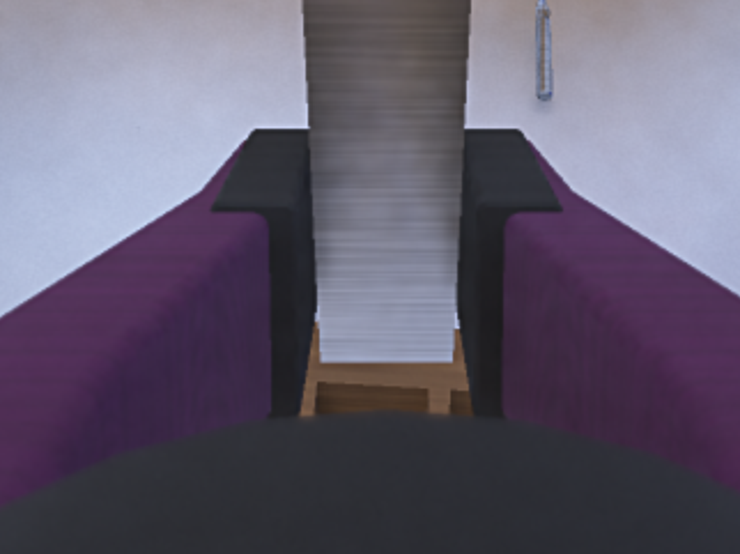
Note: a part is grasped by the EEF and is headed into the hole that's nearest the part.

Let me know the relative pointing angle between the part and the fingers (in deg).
60
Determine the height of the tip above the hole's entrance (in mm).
42
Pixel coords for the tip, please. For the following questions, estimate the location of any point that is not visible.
(386, 326)
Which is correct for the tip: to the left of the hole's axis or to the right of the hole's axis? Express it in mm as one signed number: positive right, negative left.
2
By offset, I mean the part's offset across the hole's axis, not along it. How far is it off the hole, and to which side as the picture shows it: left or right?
2 mm to the right
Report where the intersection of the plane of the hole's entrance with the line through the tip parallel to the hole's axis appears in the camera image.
(380, 447)
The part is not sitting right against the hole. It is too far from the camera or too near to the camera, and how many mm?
Too near to the camera, by 4 mm.
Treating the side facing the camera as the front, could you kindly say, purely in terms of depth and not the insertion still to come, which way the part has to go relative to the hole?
Toward the back
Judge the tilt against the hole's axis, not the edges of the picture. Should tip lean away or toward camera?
away
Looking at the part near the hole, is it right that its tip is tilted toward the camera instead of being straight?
Yes
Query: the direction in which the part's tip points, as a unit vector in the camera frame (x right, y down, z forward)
[0.00, 0.76, 0.65]
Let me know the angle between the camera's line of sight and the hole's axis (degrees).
25
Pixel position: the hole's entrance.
(370, 424)
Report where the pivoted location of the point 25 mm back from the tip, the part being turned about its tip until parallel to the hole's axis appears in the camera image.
(391, 232)
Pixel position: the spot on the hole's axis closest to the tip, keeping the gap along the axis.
(374, 301)
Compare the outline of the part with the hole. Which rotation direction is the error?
Counterclockwise
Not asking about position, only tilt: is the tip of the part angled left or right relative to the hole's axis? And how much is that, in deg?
2 degrees right
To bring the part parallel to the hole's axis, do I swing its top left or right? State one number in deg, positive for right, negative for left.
2
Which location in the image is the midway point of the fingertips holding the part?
(386, 218)
